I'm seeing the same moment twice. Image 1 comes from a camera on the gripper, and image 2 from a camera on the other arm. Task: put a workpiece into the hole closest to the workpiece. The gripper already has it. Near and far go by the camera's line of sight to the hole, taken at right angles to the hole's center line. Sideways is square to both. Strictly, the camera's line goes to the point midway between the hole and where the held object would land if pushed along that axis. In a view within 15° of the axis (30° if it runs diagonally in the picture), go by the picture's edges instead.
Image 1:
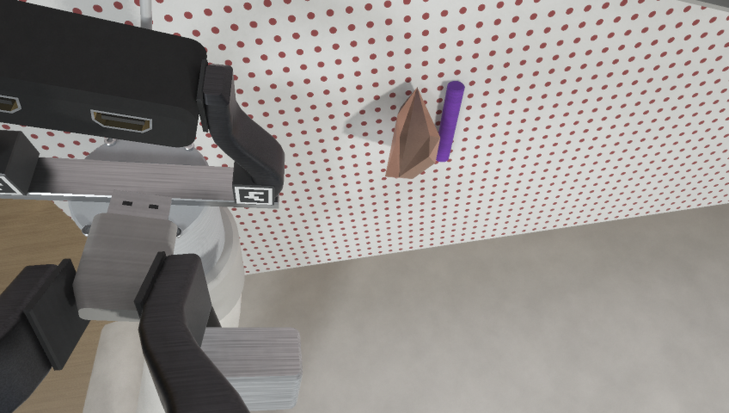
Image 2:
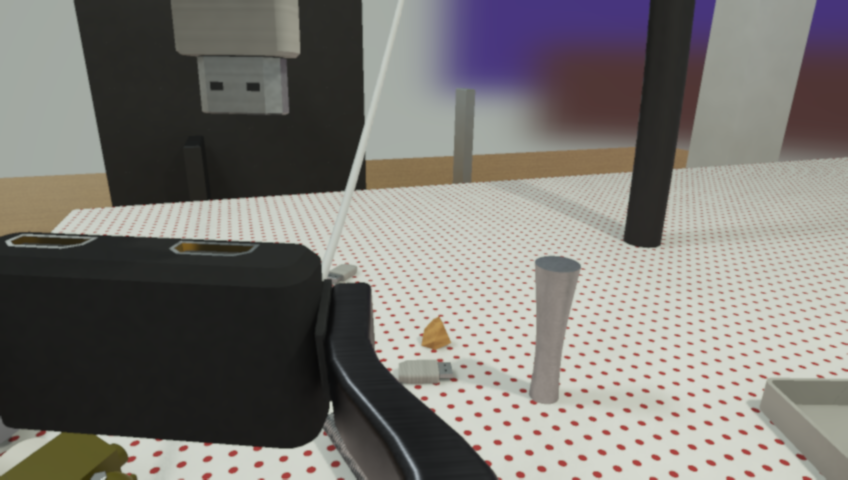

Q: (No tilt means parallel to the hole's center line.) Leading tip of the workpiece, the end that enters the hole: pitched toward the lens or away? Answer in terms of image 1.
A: Away
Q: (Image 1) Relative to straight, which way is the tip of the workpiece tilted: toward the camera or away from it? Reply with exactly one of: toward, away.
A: away
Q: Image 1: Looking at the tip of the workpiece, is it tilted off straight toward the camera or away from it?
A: Away
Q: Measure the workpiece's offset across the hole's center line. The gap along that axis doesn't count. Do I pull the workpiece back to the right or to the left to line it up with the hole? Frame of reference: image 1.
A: left
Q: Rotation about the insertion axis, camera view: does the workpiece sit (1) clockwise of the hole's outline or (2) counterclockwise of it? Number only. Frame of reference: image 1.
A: 1
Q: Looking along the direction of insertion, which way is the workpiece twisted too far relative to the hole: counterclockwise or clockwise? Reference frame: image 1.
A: clockwise
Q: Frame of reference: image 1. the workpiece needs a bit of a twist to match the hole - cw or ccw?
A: ccw
